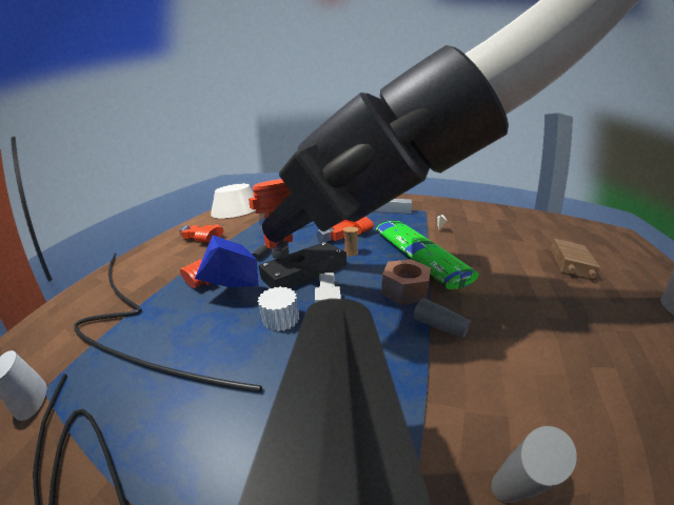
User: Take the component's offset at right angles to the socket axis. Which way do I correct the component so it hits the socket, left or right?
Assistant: right
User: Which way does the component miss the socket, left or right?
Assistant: left
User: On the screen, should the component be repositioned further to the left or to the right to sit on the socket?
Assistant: It should be repositioned further to the right.
